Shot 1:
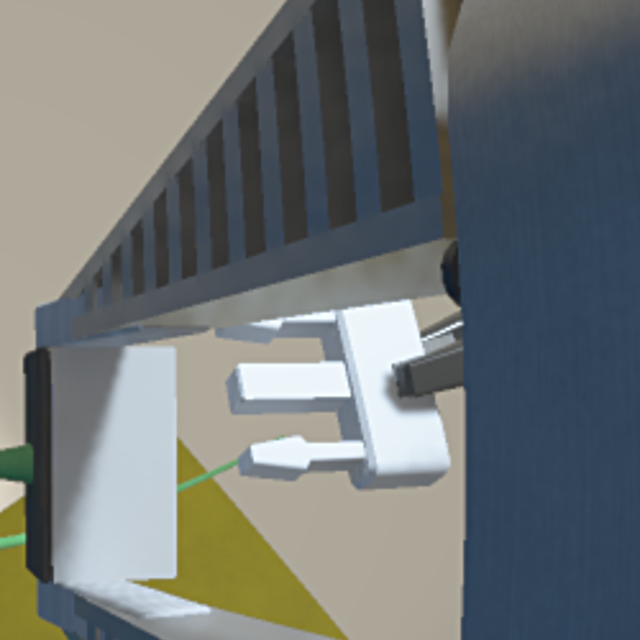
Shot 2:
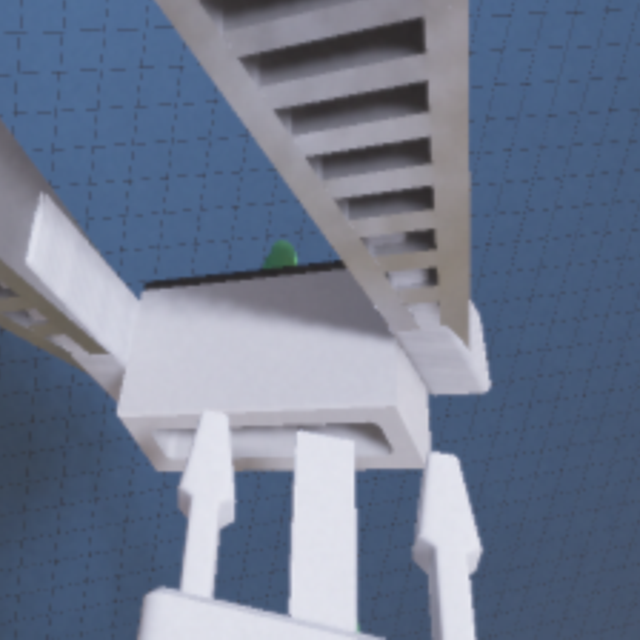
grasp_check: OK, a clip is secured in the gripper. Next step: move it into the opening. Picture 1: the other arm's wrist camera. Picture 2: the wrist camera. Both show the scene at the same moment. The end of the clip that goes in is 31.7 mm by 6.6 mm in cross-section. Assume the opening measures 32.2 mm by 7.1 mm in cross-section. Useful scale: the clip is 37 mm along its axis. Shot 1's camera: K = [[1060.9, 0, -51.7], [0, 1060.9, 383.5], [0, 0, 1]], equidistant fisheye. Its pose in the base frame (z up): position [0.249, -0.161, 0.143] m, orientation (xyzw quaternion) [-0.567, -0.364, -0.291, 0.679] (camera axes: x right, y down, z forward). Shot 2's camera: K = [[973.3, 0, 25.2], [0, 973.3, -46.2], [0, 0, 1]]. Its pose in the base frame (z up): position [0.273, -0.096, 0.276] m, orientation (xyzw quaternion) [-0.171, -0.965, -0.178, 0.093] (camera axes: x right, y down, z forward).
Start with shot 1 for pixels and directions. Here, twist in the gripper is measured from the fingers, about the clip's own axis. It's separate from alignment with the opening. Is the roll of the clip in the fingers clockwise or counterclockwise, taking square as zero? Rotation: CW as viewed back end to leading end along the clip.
clockwise
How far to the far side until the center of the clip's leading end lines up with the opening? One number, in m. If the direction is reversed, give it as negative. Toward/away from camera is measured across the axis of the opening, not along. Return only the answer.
+0.012
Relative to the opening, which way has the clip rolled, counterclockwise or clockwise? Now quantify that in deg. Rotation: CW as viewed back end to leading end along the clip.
clockwise, 23 deg
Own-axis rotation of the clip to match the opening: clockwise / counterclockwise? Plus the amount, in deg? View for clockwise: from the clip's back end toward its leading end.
counterclockwise, 23 deg
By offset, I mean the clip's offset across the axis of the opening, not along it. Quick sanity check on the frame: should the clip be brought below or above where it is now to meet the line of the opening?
Below
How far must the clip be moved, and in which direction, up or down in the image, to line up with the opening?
12 mm down
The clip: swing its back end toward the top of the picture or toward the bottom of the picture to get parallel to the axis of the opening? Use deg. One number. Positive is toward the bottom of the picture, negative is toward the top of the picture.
+1
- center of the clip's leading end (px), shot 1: (233, 389)
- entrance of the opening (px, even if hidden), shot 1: (165, 461)
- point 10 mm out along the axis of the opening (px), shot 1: (218, 460)
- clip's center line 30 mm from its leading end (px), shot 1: (388, 386)
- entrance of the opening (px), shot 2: (266, 441)
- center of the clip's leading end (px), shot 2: (323, 448)
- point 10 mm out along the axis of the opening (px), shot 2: (260, 515)
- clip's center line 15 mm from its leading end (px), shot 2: (321, 583)
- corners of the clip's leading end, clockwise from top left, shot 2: (201, 409), (458, 456), (450, 487), (201, 440)
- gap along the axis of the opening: 0.008 m
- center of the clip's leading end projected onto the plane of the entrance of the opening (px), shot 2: (325, 383)
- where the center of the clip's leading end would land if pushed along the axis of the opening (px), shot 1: (185, 389)
